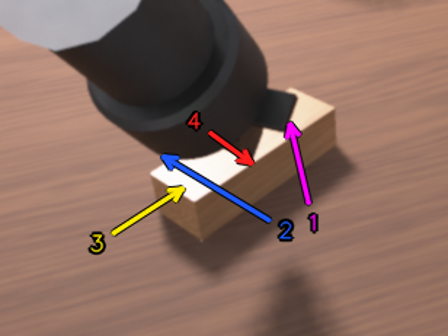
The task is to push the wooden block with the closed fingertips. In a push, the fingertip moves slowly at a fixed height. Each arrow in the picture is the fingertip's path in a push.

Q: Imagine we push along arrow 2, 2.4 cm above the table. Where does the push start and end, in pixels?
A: From (269, 220) to (164, 156)

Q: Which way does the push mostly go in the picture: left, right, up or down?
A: left

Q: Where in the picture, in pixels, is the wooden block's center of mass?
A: (250, 157)

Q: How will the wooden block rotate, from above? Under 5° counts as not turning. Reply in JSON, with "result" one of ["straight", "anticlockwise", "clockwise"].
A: {"result": "clockwise"}
